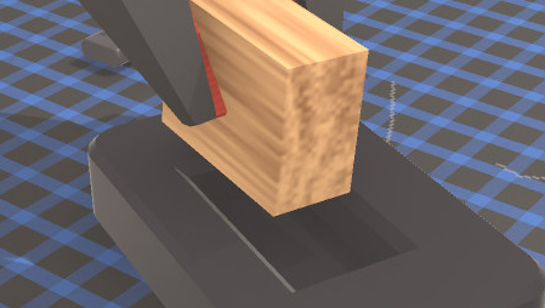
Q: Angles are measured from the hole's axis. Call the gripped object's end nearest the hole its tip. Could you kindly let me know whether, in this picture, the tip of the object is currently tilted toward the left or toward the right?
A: The tip is tilted toward the left.

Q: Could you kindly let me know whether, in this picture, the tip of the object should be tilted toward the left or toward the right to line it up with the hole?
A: The tip should be tilted toward the right.

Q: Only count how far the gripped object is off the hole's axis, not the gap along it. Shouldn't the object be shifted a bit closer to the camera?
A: Yes

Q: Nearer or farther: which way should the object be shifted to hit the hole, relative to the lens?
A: Nearer

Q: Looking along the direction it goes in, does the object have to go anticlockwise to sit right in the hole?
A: No

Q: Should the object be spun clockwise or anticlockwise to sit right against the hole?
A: clockwise

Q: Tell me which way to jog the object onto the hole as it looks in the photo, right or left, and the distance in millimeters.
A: Right, 6.2 millimeters

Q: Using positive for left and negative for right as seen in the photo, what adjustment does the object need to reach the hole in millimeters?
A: -6.2 mm

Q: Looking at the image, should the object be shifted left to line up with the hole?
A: No
